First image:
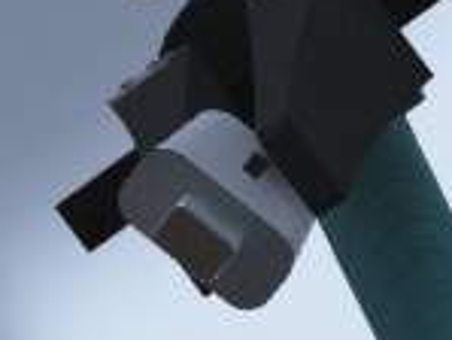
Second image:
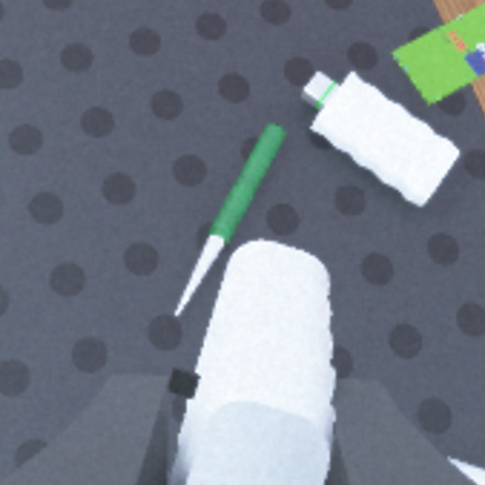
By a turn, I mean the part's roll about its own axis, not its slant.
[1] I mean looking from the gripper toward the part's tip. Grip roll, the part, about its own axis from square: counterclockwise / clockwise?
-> clockwise

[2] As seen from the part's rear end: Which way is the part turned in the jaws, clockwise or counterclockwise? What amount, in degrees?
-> clockwise, 16°
